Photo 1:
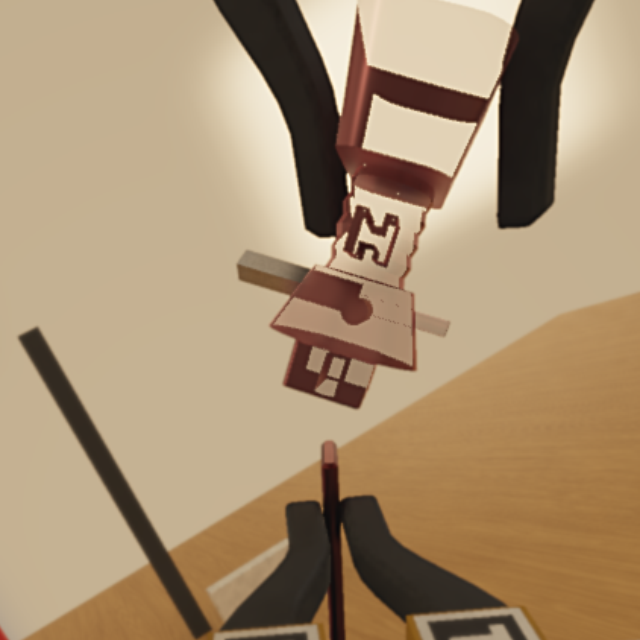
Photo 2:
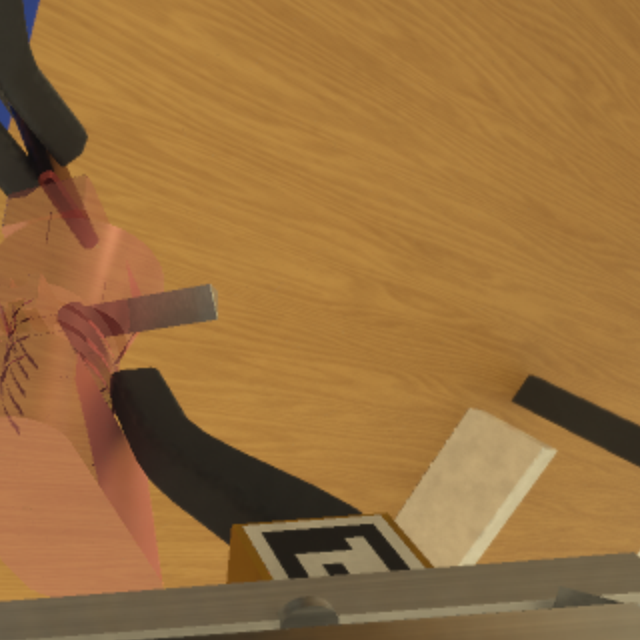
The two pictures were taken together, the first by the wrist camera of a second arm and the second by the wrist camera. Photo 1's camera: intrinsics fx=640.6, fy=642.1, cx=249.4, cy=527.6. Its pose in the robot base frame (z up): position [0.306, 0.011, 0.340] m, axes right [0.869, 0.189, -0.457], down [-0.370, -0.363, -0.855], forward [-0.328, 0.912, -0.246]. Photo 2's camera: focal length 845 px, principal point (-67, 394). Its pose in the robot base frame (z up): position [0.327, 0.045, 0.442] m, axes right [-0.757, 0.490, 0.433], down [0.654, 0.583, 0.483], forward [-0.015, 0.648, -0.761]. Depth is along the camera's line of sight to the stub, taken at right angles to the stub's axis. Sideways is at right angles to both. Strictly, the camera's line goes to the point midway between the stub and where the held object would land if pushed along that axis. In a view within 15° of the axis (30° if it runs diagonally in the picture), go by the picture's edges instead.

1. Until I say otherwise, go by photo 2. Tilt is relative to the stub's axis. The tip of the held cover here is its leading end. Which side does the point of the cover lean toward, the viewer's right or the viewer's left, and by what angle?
The viewer's right, 20°

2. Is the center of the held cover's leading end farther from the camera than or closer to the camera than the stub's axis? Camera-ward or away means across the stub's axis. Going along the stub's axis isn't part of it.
Closer

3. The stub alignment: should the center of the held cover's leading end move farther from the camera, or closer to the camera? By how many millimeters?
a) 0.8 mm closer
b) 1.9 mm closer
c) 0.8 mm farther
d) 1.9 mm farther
d

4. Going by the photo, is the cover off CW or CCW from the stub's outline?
It's off 7° CW.

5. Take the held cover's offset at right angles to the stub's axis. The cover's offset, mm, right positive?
-1.1 mm

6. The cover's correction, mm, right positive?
1.1 mm

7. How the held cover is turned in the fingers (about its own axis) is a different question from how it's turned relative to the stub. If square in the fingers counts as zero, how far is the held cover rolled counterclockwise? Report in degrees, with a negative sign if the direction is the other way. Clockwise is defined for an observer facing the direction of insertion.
24

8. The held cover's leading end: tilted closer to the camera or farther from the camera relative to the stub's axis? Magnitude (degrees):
4 degrees closer
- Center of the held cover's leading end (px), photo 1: (329, 387)
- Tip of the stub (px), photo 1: (329, 450)
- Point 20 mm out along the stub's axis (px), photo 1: (324, 352)
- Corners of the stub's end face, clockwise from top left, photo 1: (324, 440), (332, 439), (333, 462), (324, 463)
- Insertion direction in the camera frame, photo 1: [0.09, 0.93, 0.35]
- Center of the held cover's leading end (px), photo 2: (78, 249)
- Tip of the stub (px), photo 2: (70, 214)
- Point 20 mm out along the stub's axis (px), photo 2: (96, 276)
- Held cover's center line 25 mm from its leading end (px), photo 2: (64, 360)
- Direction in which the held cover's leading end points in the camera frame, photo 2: [0.19, -0.82, 0.55]
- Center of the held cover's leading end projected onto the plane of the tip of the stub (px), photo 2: (62, 209)
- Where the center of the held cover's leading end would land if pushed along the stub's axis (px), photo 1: (332, 452)

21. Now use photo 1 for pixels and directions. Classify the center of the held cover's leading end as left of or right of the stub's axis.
Right
